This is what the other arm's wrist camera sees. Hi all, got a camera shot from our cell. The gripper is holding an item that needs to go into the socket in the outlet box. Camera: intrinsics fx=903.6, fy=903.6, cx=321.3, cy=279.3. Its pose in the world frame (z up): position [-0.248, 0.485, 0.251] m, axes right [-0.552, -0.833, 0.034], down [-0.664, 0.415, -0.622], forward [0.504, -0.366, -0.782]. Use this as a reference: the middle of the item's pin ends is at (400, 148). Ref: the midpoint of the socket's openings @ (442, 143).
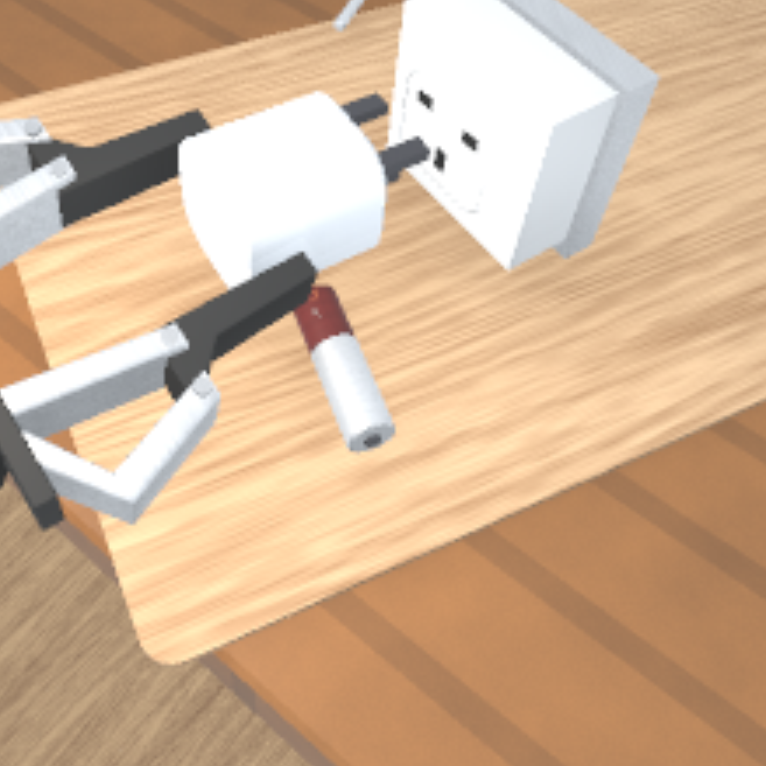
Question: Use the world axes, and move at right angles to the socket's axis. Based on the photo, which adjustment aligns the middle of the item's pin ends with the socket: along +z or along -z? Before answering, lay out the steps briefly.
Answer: Move down in the image ≈ 3.9 mm, along [-0.79, 0.00, -0.62]
Move farther from the camera ≈ 4.9 mm, along [0.62, 0.00, -0.79]
z: 3.9 × -0.62 + 4.9 × -0.79 = -6.3 mm
Final answer: -z
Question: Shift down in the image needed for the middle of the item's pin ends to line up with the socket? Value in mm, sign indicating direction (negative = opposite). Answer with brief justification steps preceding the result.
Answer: Leading end at (400, 148), socket at (442, 143)
Gap along the axis ≈ 17.5 mm
Pushed straight in, it lands at (445, 128)
Its miss has a component of 12.5 px up in the image
Scale that way ≈ 3.21 px/mm
Offset = 12.5 / 3.21 = 3.9 mm
Final answer: +3.9
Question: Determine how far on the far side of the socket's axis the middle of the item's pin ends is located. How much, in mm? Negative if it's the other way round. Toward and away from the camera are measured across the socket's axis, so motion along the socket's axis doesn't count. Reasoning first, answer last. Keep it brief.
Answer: Leading end at (400, 148), socket at (442, 143)
Gap along the axis ≈ 17.5 mm
Pushed straight in, it lands at (445, 128)
Its miss has a component of 8.5 px closer to the camera
Scale that way ≈ 1.74 px/mm
Offset = 8.5 / 1.74 = 4.9 mm
Final answer: -4.9
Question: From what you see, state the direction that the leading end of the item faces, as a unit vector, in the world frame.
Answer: [-0.06, -1.00, 0.01]
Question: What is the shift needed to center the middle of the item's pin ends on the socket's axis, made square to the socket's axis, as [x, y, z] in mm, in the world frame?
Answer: [0.0, 0.0, -6.3]
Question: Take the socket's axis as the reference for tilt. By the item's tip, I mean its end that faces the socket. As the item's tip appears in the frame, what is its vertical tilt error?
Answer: Tip tilted down
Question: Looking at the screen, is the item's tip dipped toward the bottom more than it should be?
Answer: Yes
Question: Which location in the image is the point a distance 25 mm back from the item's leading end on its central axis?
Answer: (329, 176)
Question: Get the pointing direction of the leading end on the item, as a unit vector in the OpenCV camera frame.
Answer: [0.86, -0.38, 0.33]
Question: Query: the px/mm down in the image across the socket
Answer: 3.2
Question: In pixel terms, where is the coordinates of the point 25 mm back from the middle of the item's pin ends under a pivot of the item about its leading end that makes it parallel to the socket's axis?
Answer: (332, 179)
